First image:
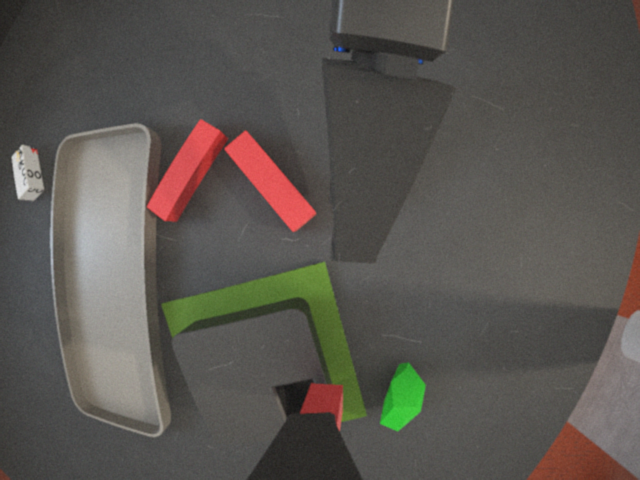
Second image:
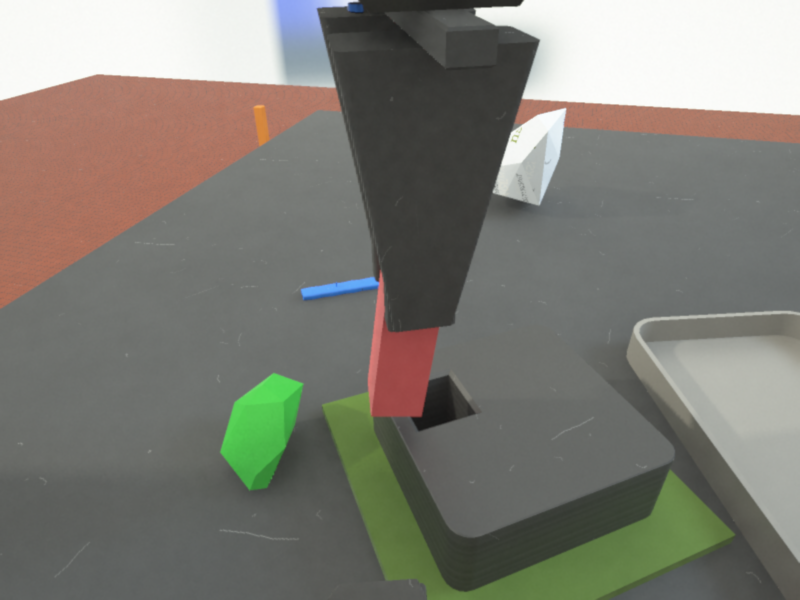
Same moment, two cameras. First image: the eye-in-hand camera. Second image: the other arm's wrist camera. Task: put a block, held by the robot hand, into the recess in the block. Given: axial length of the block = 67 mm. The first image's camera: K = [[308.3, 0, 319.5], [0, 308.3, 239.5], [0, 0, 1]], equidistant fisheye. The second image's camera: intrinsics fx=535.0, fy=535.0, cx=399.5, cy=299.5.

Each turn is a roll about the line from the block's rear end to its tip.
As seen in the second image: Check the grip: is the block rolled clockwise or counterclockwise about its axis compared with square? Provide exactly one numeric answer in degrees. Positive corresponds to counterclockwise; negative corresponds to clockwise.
-4
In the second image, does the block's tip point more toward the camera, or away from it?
away
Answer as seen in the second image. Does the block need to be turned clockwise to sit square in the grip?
no
